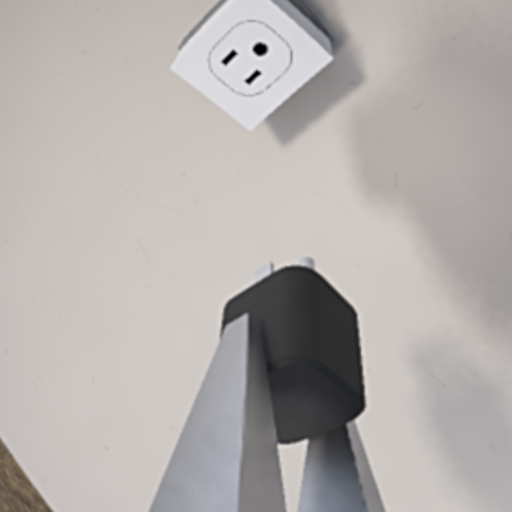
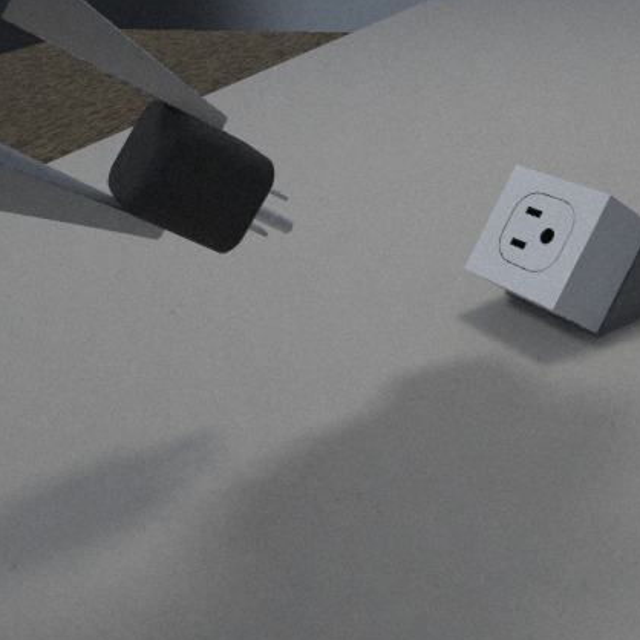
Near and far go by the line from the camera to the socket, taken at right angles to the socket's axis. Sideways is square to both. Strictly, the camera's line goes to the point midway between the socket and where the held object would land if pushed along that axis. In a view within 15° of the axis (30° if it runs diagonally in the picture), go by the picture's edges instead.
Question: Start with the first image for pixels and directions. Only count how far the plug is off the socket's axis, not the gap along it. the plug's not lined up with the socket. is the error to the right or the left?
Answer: to the right

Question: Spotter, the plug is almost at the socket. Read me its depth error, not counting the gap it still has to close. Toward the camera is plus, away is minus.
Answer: -33.4 mm

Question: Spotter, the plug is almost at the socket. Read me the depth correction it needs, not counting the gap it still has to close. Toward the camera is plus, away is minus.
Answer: +33.4 mm

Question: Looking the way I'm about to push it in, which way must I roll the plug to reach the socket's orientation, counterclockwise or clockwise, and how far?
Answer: Counterclockwise, 6°.

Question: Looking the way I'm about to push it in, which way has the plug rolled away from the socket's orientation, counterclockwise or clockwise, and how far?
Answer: Clockwise, 6°.

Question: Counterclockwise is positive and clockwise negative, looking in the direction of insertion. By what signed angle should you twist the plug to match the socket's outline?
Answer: +6°
